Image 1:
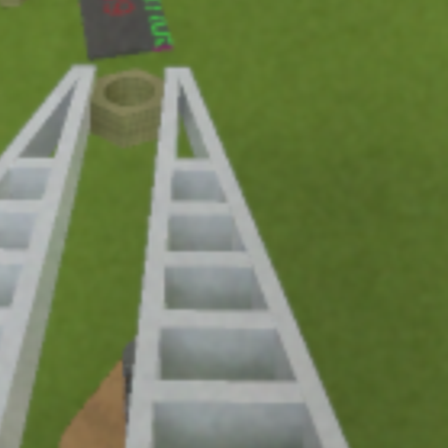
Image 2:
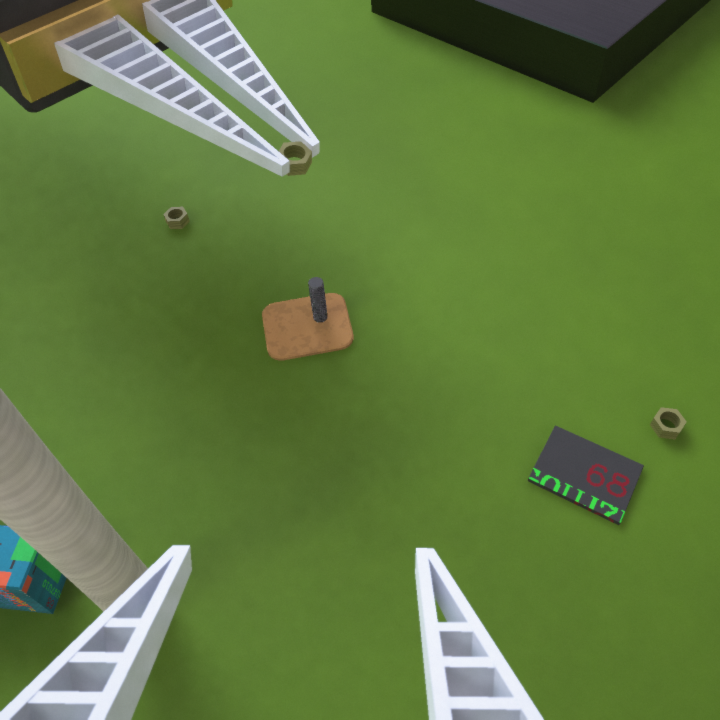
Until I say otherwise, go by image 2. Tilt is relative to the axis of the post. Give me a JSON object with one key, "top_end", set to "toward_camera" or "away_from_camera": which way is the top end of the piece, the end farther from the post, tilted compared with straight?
{"top_end": "toward_camera"}
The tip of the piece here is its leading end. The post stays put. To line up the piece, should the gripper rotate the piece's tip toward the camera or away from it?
Rotate the tip 7° toward the camera.
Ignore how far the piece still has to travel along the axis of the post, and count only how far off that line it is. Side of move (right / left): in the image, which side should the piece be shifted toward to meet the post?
Right
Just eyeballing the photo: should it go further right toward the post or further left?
It should go further right.
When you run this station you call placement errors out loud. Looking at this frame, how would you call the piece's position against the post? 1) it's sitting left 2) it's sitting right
1
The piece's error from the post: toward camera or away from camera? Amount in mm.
Away from camera, 2 mm.
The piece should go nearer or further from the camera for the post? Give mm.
Nearer, 2 mm.
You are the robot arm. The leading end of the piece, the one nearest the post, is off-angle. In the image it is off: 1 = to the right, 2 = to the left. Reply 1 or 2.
2
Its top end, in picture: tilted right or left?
right
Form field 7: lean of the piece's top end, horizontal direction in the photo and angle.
Right, 6°
